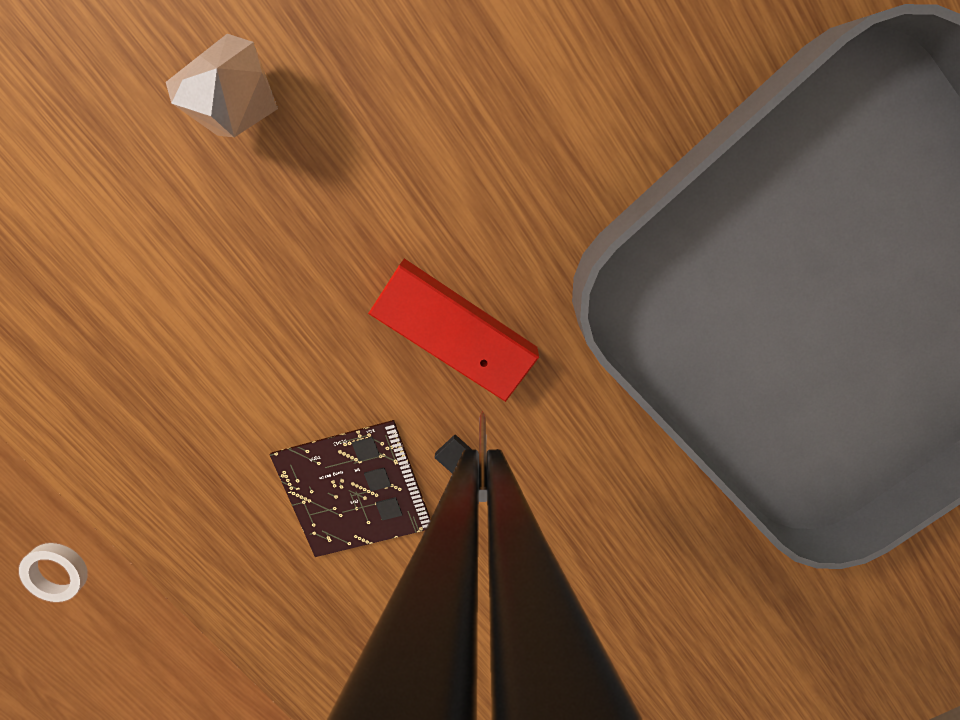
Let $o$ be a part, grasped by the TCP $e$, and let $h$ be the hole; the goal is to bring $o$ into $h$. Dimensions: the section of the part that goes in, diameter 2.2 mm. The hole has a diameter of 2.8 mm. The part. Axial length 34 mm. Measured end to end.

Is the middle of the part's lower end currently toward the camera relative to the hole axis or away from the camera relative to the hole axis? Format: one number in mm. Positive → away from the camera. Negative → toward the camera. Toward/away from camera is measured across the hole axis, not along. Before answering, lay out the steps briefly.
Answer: Leading end at x=482, y=411, hole at x=483, y=363
Gap along the axis ≈ 35.4 mm
Pushed straight in, it lands at x=484, y=371
Its miss has a component of 8.4 px away from the camera
Scale that way ≈ 2.64 px/mm
Offset = 8.4 / 2.64 = 3.2 mm
Answer: 3.2

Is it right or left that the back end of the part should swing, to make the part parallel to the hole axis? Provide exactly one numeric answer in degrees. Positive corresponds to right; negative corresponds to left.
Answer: -2

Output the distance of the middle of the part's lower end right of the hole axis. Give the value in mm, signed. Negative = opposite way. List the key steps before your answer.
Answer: Leading end at x=482, y=411, hole at x=483, y=363
Gap along the axis ≈ 35.4 mm
Pushed straight in, it lands at x=484, y=371
Its miss has a component of 1.0 px right
Scale that way ≈ 2.8 px/mm
Offset = 1.0 / 2.8 = 0.4 mm
Answer: 0.4

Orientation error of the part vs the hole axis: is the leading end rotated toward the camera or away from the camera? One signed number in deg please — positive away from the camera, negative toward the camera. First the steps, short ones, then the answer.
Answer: Leading end at x=482, y=411
30 mm back along its center line: x=482, y=484
If it were straight, that would be at x=480, y=457
The difference has a component of 29.2 px away from the camera
At about 3.34 px/mm, that's 29.2 / 3.34 = 8.7 mm
Its back end leans asin(8.7 / 30) = 17° that way, so its leading end points toward the camera
Answer: -17

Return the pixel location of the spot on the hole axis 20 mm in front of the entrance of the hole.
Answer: x=482, y=383

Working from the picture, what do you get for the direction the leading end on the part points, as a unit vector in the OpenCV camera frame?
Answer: [0.00, -0.59, 0.81]

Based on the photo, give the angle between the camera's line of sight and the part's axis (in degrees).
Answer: 41

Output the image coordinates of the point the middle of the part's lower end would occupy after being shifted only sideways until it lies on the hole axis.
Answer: x=481, y=401
